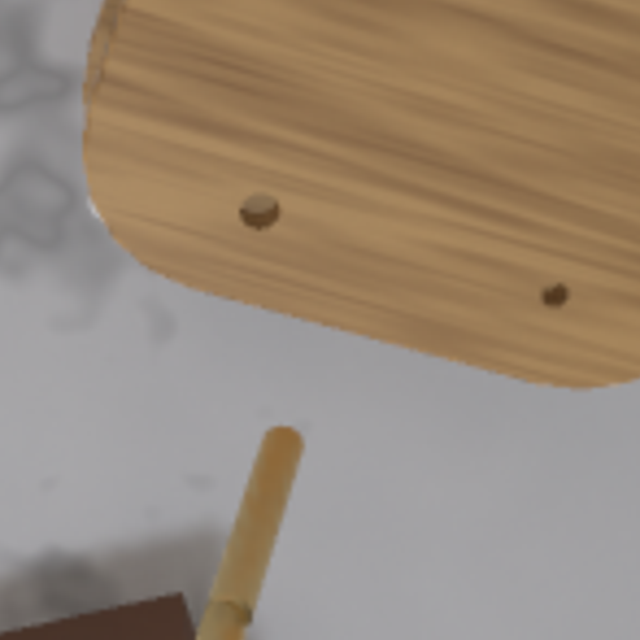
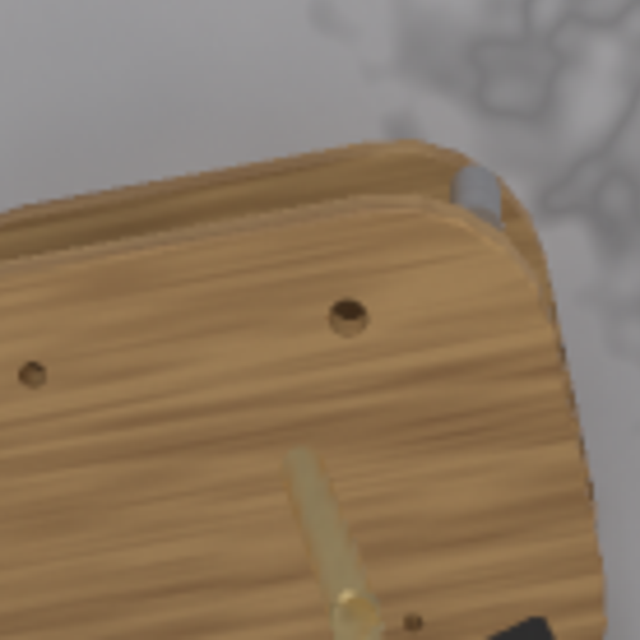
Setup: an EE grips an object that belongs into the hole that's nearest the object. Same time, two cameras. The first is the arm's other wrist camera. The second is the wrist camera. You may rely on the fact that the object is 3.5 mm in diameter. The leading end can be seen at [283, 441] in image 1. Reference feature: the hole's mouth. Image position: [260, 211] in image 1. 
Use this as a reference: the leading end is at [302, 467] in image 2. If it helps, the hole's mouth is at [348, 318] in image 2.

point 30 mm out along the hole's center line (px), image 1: [284, 366]
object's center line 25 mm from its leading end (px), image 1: [227, 617]
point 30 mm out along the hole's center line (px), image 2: [331, 488]
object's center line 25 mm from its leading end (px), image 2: [356, 619]
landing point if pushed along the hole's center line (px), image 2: [326, 275]
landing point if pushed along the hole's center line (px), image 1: [256, 255]
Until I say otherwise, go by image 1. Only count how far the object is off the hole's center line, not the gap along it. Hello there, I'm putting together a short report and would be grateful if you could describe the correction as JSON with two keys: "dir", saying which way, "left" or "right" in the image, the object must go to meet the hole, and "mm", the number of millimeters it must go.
{"dir": "right", "mm": 1}
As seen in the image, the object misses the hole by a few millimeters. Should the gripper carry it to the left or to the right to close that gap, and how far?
To the right, 1 mm
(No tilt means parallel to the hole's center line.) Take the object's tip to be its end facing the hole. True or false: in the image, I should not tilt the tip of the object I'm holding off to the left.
False
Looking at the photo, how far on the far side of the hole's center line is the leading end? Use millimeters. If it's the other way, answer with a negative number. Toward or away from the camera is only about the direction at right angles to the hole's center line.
+5
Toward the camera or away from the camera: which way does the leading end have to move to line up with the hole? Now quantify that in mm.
toward, 5 mm
